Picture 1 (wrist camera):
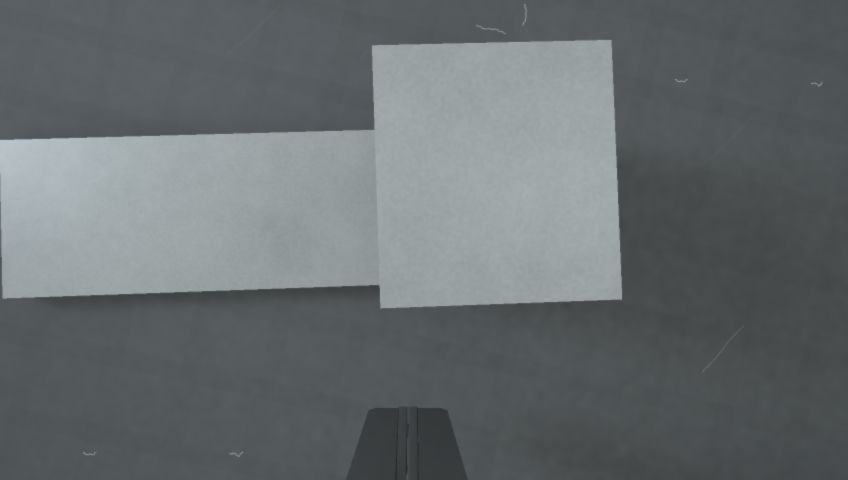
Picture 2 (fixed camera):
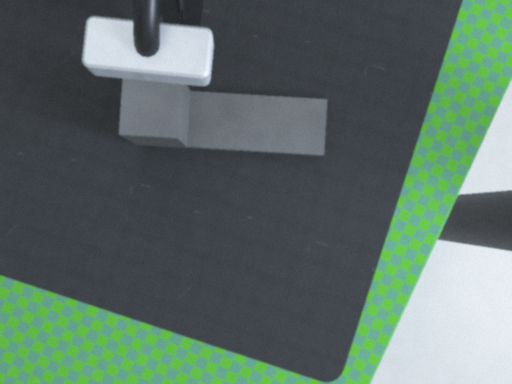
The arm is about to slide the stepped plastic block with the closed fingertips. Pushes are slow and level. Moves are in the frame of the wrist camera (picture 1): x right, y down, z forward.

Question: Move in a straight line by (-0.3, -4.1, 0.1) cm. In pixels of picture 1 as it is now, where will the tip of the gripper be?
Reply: (395, 254)

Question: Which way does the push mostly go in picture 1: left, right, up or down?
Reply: up

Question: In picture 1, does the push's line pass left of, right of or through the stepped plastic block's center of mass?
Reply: Through it

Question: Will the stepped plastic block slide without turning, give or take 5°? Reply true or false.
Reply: true
